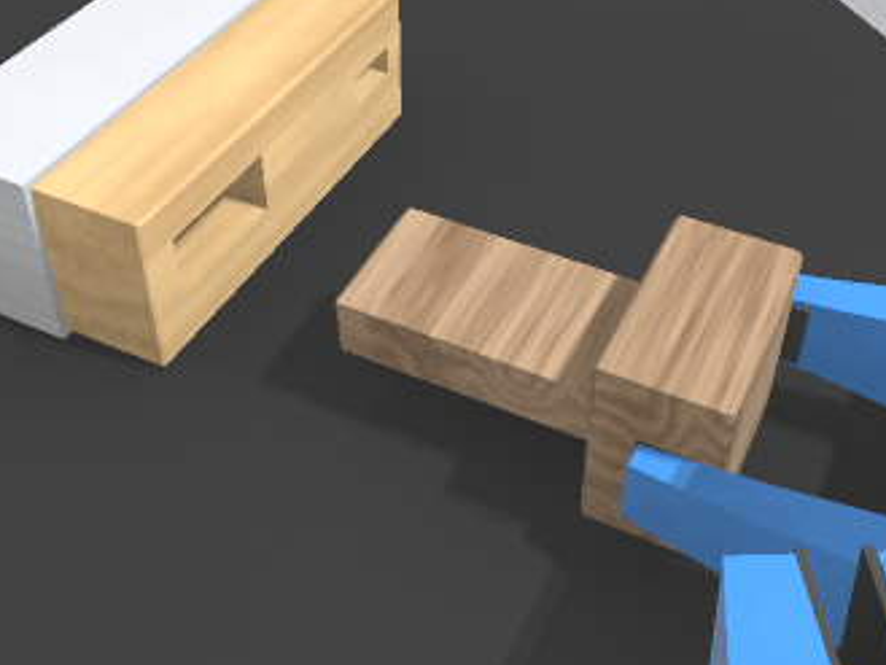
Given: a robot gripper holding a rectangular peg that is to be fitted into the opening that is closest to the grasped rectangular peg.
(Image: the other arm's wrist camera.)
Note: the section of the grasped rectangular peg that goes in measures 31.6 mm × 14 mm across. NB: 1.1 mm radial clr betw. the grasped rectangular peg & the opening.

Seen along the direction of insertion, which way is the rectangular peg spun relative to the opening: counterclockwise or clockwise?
It's spun counterclockwise.
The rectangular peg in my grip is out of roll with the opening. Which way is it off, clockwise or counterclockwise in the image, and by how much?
Counterclockwise, by 3°.
